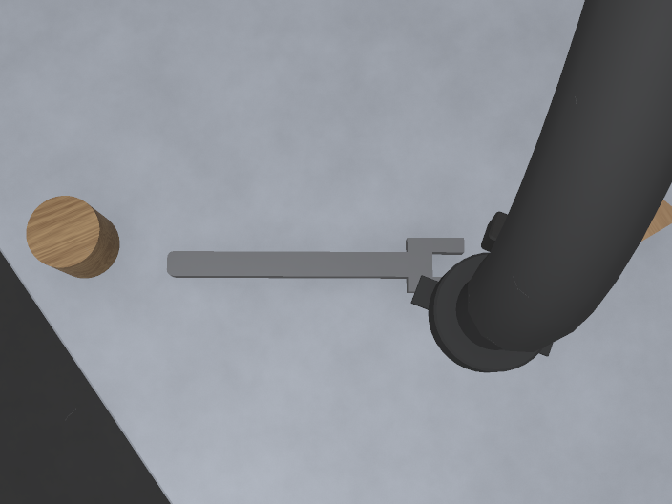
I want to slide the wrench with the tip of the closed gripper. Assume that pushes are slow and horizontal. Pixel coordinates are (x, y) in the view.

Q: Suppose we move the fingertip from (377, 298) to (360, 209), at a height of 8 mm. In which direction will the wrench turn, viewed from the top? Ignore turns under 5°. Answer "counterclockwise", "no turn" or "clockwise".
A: counterclockwise
